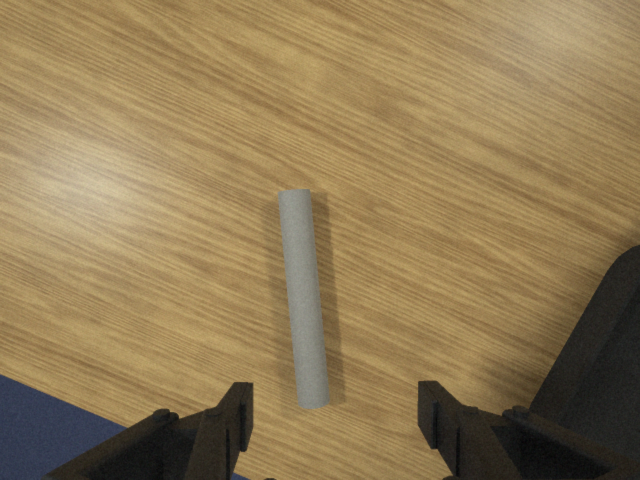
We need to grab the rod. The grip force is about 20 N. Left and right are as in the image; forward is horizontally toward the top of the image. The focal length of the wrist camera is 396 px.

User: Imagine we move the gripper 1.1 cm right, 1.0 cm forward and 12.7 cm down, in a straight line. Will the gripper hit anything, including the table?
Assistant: No
